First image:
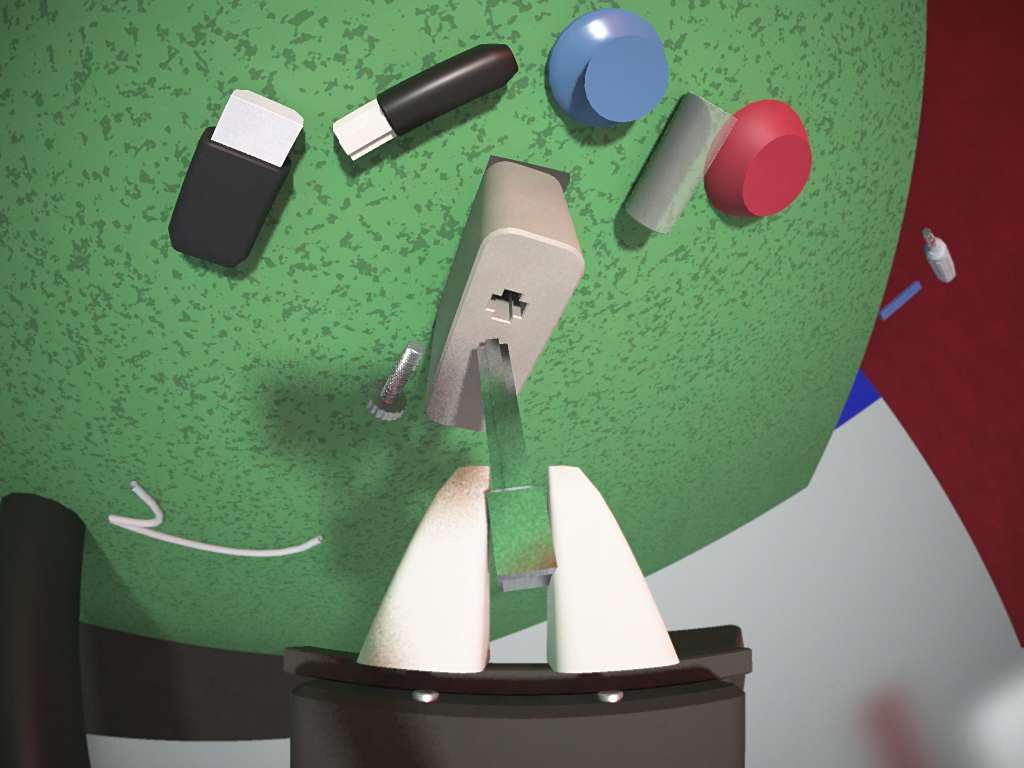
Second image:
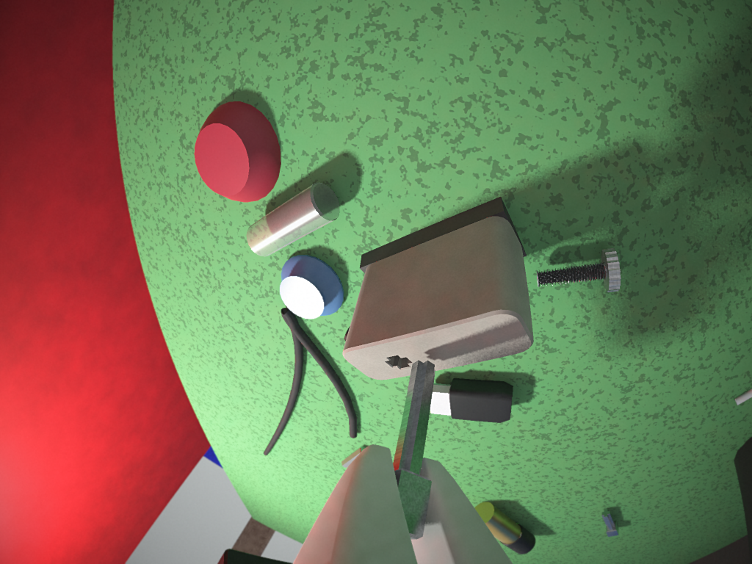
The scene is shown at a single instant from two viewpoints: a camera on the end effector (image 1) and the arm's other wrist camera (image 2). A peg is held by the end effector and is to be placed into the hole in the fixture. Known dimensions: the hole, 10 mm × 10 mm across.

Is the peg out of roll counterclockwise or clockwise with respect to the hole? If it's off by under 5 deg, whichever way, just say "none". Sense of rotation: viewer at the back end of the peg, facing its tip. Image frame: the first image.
Counterclockwise
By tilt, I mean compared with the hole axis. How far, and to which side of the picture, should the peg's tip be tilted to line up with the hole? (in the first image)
6° to the right
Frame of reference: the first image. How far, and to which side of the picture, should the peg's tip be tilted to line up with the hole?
6° to the right
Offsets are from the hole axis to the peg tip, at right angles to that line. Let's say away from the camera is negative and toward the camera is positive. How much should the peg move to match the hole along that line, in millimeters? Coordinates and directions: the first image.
+11.7 mm
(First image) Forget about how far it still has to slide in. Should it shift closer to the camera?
Yes
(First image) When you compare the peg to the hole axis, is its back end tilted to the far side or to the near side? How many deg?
Far side, 6 deg
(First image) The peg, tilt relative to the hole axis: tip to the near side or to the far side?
Near side
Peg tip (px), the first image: (492, 348)
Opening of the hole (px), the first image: (507, 306)
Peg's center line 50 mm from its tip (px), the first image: (516, 513)
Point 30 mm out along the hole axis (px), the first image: (510, 385)
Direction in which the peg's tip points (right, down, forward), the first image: [-0.13, -0.78, 0.61]
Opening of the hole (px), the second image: (399, 362)
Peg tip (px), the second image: (424, 366)
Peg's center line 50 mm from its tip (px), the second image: (403, 488)
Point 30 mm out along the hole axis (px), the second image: (386, 429)
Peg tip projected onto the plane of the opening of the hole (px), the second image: (425, 357)
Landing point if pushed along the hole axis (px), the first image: (492, 339)
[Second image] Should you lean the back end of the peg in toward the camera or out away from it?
away
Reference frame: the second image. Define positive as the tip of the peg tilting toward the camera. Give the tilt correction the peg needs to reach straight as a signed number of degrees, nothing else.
8
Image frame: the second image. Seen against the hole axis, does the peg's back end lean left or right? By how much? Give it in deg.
Left, 1 deg
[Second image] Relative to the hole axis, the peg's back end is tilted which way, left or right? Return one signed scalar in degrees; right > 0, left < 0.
-1
